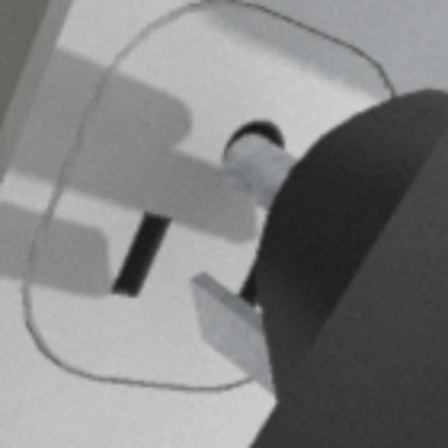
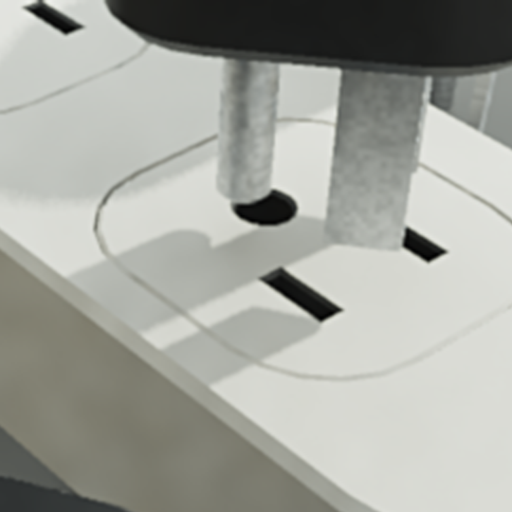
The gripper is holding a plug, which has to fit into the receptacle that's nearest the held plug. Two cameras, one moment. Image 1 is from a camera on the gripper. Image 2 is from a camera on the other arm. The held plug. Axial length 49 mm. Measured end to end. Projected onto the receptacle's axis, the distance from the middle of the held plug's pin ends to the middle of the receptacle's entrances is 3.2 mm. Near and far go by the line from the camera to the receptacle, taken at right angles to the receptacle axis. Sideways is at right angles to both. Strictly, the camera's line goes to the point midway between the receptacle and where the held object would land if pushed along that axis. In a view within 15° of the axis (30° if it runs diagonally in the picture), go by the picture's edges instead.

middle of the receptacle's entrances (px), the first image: (225, 215)
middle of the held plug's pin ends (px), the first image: (254, 223)
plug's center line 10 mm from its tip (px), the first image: (327, 272)
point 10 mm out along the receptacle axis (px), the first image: (291, 271)
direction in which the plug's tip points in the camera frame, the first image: [-0.68, -0.48, 0.56]
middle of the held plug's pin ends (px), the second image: (311, 199)
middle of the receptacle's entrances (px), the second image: (311, 237)
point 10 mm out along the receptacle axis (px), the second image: (326, 135)
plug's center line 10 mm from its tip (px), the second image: (321, 90)
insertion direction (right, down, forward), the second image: [0.01, 0.67, 0.74]
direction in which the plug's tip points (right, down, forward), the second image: [0.04, 0.72, 0.69]
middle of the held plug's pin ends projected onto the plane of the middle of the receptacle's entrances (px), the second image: (306, 230)
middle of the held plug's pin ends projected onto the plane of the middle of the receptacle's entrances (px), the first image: (234, 206)
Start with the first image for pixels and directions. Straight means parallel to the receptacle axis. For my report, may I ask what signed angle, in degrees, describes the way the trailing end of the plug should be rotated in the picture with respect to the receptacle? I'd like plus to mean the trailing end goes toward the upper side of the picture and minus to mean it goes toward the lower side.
-4°
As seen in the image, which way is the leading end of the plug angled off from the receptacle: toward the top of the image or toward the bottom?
bottom
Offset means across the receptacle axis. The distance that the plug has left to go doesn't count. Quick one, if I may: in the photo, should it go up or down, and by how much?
Down, 1.1 mm
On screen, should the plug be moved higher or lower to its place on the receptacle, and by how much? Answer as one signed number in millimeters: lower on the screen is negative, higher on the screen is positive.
-1.1 mm
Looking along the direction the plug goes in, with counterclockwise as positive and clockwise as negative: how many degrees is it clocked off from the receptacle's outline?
36°
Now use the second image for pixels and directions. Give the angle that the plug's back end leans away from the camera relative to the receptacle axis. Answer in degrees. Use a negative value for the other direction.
+3
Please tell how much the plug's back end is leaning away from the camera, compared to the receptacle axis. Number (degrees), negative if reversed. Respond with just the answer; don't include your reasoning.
+3
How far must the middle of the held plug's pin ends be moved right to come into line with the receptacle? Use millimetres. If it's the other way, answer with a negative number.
+0.5
